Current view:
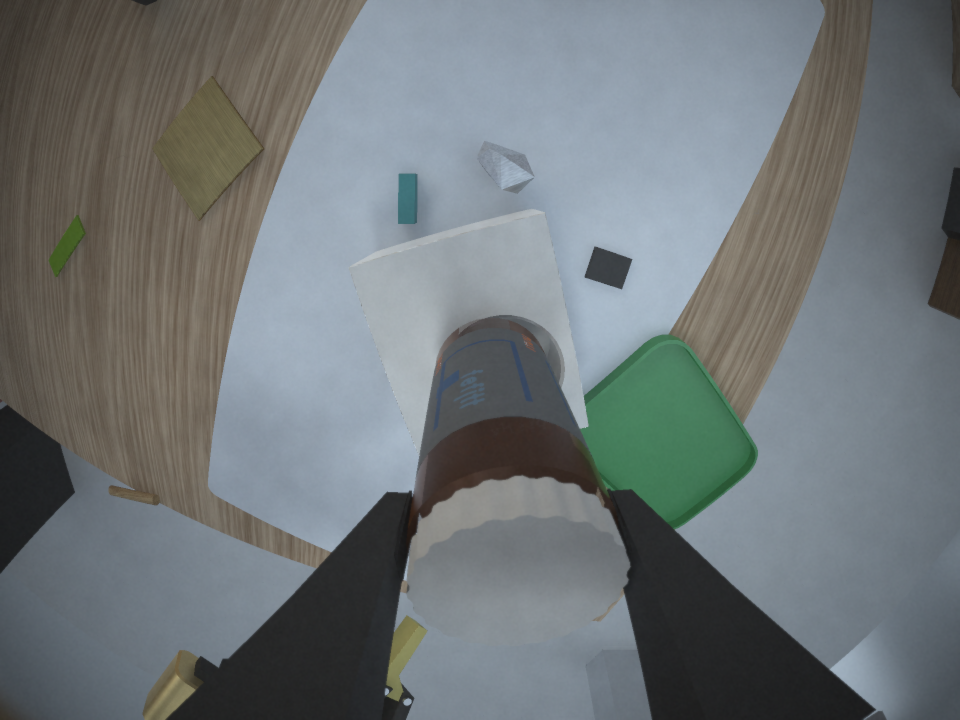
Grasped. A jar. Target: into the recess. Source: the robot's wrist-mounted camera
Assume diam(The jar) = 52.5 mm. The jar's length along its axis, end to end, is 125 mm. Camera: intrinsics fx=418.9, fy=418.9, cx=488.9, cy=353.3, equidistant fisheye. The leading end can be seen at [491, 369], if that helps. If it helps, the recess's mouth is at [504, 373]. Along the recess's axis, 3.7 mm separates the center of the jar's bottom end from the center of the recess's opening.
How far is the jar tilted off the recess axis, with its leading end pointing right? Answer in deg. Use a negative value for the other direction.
-2

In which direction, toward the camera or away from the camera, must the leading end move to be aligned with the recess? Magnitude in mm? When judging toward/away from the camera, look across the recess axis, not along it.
Away, 4.3 mm
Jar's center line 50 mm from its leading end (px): [498, 424]
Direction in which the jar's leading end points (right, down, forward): [-0.05, -0.36, 0.93]
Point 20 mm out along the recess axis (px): [506, 392]
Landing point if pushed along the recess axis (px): [490, 366]
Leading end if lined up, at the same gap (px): [504, 377]
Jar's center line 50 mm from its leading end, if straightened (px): [493, 425]
